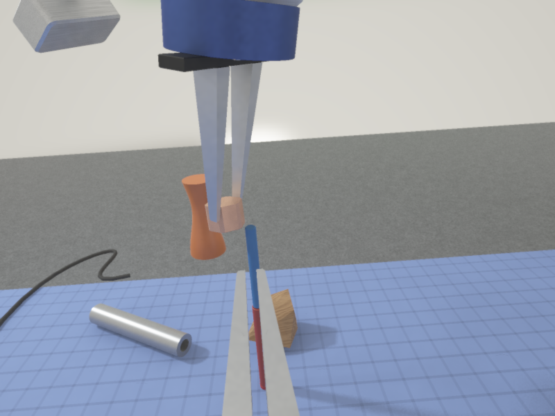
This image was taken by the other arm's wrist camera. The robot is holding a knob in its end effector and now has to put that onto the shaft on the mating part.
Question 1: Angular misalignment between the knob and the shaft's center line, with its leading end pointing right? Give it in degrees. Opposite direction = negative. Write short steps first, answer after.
Leading end at (227, 226)
10 mm back along its center line: (225, 212)
If it were straight, that would be at (225, 213)
The difference has a component of 0.5 px left
At about 1.48 px/mm, that's 0.5 / 1.48 = 0.3 mm
Its tail end leans asin(0.3 / 10) = 2° that way, so its leading end points right
Answer: 2
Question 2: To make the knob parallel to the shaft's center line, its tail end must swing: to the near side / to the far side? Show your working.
Leading end at (227, 226)
10 mm back along its center line: (225, 212)
If it were straight, that would be at (225, 213)
The difference has a component of 0.7 px to the far side
At about 0.59 px/mm, that's 0.7 / 0.59 = 1.2 mm
Its tail end leans asin(1.2 / 10) = 7° that way, so its leading end points to the near side
Answer: near side
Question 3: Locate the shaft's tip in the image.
(250, 226)
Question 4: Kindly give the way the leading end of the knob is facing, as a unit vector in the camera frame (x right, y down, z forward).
[0.11, 0.95, 0.30]
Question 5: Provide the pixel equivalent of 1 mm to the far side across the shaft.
0.6
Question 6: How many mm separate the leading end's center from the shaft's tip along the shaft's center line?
1.8 mm
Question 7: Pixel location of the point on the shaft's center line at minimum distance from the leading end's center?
(250, 224)
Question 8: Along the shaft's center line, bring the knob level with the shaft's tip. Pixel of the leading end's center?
(227, 228)
